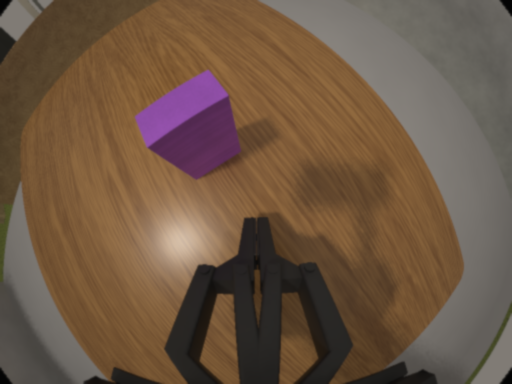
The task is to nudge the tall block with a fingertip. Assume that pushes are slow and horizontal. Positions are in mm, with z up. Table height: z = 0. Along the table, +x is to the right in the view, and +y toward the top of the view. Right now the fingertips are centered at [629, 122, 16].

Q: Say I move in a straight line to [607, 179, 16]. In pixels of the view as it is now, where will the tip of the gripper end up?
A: [221, 132]

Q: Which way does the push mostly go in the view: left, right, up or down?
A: up

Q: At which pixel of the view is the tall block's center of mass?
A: [199, 136]

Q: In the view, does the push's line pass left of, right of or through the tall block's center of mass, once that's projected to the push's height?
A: Right of it

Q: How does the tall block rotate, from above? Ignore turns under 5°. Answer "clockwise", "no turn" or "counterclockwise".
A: counterclockwise

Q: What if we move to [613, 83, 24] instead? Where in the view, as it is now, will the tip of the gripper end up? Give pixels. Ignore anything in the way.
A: [226, 295]
